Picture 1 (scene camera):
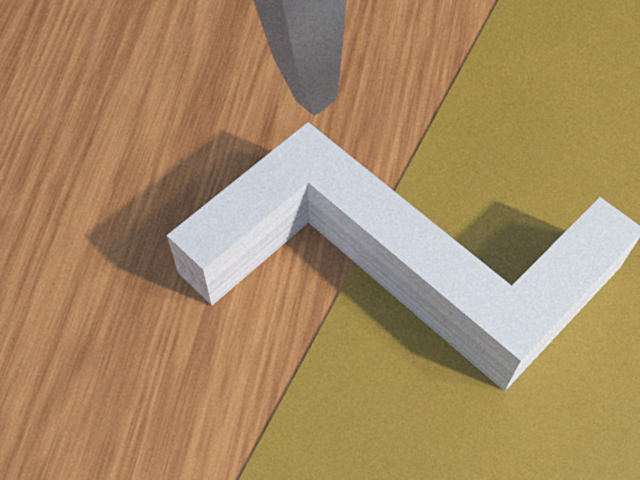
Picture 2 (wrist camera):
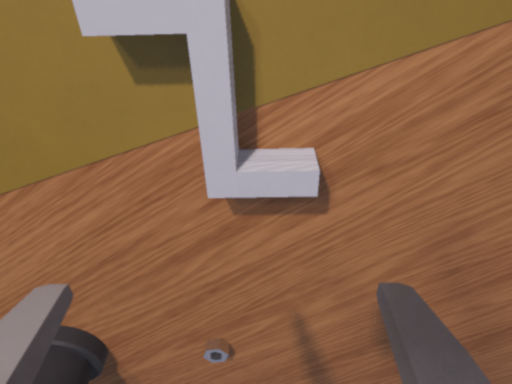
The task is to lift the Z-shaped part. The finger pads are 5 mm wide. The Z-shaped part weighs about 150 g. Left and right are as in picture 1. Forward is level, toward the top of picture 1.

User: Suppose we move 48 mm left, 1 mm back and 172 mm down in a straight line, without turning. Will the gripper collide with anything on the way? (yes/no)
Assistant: yes
